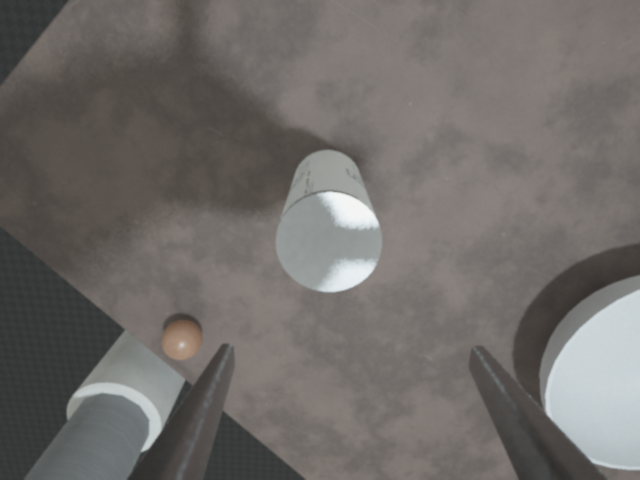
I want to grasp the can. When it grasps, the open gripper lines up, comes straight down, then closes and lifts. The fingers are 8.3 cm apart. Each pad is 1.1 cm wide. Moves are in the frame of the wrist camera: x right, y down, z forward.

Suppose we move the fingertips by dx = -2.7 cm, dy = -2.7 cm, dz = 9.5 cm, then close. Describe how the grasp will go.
A finger catches its edge, and pushes it aside.

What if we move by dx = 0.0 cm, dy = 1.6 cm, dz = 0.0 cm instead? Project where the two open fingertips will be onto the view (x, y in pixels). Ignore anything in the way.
(234, 400) and (469, 402)

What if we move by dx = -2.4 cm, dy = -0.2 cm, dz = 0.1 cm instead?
(168, 348) and (402, 350)

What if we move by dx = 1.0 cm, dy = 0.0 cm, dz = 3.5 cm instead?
(274, 333) and (464, 334)

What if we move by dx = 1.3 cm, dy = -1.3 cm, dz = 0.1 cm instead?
(272, 318) and (506, 320)
